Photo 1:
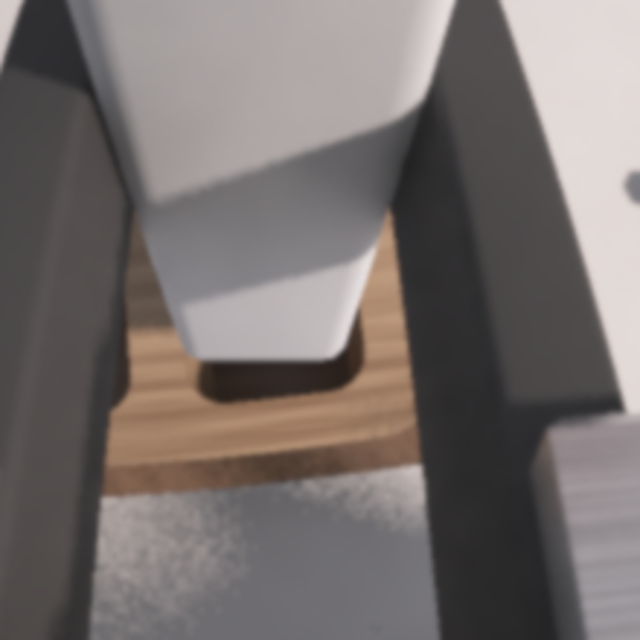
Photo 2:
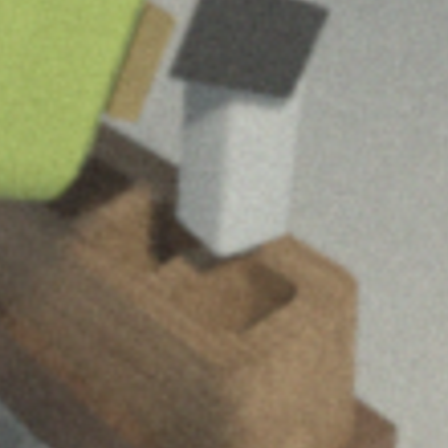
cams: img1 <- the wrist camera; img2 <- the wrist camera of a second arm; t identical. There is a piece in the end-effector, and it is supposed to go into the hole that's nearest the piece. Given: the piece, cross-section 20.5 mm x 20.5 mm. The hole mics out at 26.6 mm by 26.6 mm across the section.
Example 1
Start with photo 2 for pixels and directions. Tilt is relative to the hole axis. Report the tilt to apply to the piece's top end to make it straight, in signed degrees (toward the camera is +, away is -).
+2°
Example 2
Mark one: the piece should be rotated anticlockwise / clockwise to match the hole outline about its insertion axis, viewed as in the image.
anticlockwise
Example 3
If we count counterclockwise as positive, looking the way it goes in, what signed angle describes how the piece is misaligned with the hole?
-6°
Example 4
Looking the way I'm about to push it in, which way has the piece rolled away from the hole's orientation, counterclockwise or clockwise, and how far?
Clockwise, 6°.
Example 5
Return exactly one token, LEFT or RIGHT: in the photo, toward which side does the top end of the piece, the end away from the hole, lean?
RIGHT
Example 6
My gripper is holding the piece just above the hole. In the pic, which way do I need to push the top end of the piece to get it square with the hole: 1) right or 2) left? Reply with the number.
2
